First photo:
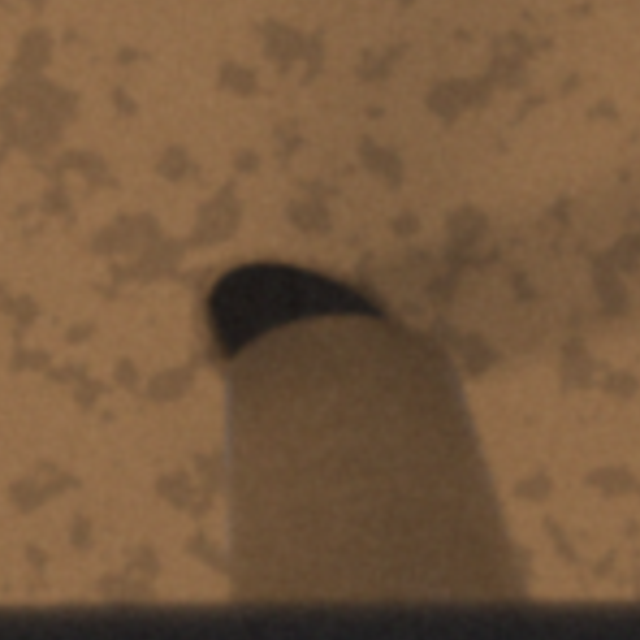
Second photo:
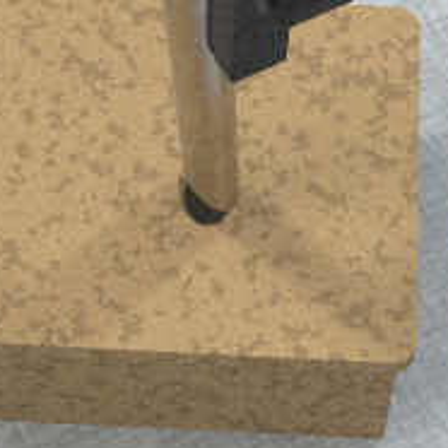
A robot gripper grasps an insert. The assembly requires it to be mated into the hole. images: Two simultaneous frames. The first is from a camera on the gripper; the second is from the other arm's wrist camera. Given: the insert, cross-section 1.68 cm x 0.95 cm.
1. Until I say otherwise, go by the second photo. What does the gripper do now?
Tilt the insert's back end 9.6° further from the camera, pivoting on its tip. Roll it 31.8° clockwise, as seen from its back end. Move the insert 3.0 mm further from the camera. Then slide it straight in.
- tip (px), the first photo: [341, 379]
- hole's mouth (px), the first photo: [312, 349]
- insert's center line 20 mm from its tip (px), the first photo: [355, 459]
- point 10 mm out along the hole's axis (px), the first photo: [297, 372]
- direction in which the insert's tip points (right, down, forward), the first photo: [-0.12, -0.25, 0.96]
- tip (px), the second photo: [210, 175]
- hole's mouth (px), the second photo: [208, 186]
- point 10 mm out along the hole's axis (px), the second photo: [208, 156]
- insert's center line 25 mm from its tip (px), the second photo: [205, 113]
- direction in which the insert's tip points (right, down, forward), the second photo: [-0.03, 0.20, 0.98]
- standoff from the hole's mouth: 7.8 mm
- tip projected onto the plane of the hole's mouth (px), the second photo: [211, 198]
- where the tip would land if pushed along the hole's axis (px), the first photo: [351, 362]
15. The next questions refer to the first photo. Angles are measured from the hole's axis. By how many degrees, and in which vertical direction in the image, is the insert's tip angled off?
5.6° up
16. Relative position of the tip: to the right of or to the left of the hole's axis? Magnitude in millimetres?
2.9 mm right
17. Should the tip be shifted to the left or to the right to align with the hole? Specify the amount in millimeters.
2.9 mm left
